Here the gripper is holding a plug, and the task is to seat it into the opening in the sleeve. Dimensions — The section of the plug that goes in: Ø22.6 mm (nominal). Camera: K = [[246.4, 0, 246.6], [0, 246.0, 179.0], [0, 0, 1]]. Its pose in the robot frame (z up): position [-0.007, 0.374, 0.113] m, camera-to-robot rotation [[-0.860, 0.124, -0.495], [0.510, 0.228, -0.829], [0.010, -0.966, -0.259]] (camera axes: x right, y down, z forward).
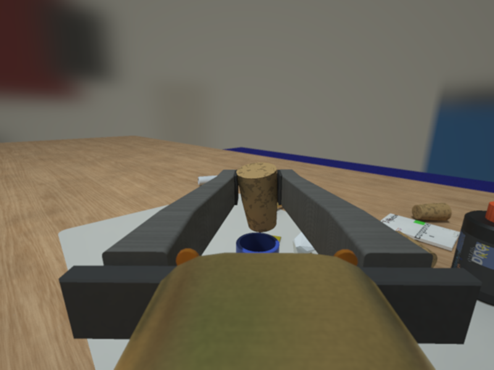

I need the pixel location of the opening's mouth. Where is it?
(257, 242)

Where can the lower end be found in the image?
(262, 223)

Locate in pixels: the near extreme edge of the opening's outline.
(257, 252)

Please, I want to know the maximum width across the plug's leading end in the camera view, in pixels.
28 px

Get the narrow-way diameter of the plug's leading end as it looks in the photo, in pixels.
16 px

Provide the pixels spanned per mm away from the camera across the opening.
0.8

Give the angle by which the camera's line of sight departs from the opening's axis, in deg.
61°

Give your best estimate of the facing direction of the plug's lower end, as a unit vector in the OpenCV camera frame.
[0.12, 0.90, 0.41]

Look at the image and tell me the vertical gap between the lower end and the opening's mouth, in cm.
1.0 cm

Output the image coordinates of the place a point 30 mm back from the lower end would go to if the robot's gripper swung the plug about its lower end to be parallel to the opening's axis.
(263, 179)

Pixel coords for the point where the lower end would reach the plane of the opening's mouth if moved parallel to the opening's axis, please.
(261, 237)

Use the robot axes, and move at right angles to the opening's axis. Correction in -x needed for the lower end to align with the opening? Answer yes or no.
no

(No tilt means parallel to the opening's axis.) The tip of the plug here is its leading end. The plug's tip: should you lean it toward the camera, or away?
toward

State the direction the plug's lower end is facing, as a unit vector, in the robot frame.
[-0.19, -0.08, -0.98]

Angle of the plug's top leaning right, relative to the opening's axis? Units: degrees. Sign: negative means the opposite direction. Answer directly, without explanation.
-7

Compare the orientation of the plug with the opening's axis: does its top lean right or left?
left

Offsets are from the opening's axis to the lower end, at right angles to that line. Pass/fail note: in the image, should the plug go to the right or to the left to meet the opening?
To the left

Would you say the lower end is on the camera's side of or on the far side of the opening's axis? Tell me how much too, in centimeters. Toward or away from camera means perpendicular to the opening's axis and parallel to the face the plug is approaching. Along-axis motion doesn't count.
far side, 0.6 cm

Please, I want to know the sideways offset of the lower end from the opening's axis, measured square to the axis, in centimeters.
0.7 cm

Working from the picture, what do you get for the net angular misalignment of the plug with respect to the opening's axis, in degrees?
12°
